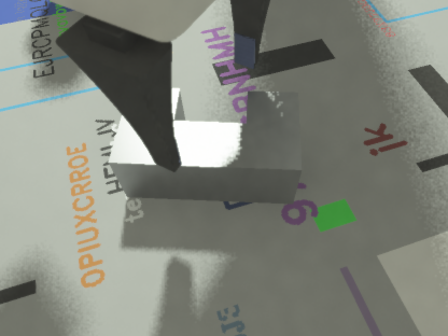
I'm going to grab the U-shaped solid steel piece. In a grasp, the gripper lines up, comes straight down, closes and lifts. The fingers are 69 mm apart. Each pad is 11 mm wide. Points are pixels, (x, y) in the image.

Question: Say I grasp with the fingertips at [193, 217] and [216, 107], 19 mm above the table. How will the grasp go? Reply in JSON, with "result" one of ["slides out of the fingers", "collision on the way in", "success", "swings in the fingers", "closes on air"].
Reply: {"result": "success"}
